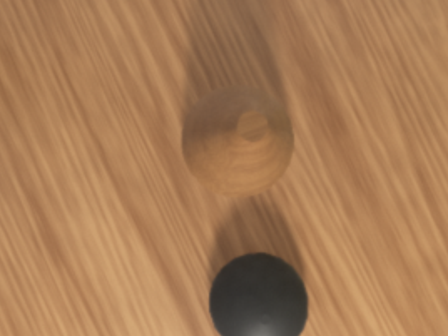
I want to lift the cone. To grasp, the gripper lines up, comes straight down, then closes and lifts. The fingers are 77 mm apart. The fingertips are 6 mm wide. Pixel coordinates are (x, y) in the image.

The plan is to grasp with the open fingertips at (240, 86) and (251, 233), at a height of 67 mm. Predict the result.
It's held firmly, and lifts cleanly.
